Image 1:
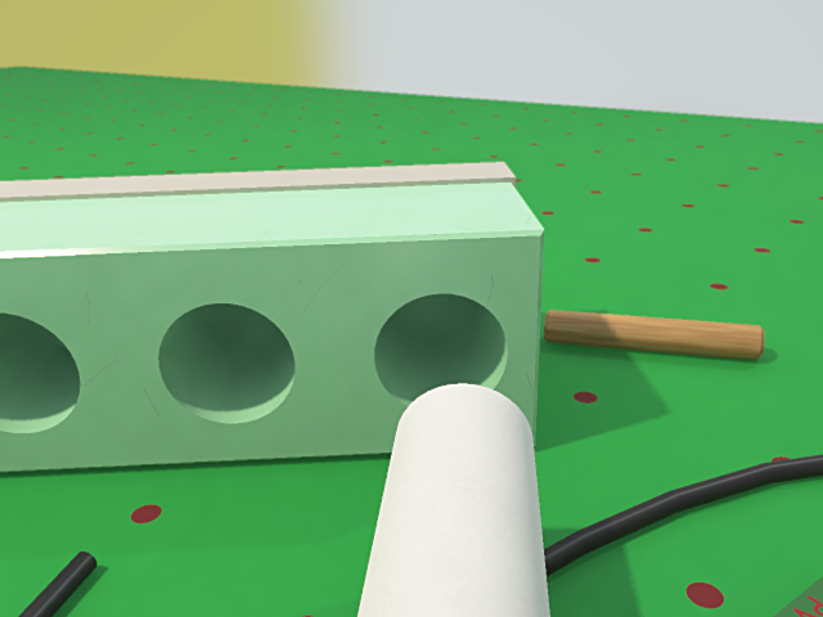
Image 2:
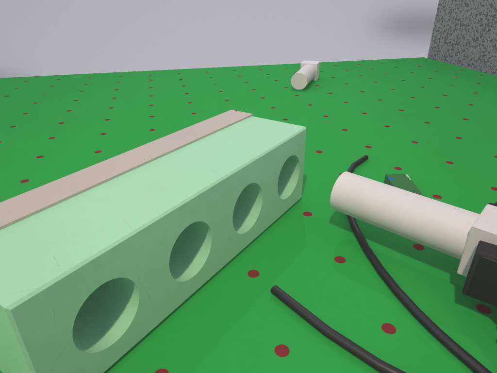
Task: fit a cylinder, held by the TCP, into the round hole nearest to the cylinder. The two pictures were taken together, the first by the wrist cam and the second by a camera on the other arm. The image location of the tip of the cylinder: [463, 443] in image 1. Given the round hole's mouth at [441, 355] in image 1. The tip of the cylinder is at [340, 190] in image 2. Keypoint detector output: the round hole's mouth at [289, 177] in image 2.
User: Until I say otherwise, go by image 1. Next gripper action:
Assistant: Tilt the cylinder's rear end 8° right, pivoting on its tip. Then slide it straight in.
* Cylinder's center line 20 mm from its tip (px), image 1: [459, 517]
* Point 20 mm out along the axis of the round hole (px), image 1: [448, 401]
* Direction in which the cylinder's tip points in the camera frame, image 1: [0.10, -0.40, 0.91]
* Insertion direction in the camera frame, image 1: [-0.04, -0.39, 0.92]
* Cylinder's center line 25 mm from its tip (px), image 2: [379, 204]
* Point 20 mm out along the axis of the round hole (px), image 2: [317, 185]
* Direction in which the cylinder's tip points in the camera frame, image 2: [-0.74, -0.31, 0.59]
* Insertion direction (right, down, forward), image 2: [-0.83, -0.26, 0.50]
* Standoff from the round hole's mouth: 35 mm
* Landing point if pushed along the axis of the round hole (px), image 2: [290, 176]
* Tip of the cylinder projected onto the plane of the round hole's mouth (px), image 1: [447, 355]
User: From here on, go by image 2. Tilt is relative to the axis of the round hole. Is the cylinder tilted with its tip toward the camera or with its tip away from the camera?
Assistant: It's tilted 7° with its tip away from the camera.
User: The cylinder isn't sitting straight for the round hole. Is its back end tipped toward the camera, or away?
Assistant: Toward
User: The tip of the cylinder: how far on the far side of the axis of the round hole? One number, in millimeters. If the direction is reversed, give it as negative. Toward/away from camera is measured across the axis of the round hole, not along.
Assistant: +1
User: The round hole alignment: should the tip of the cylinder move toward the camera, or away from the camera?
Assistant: Toward
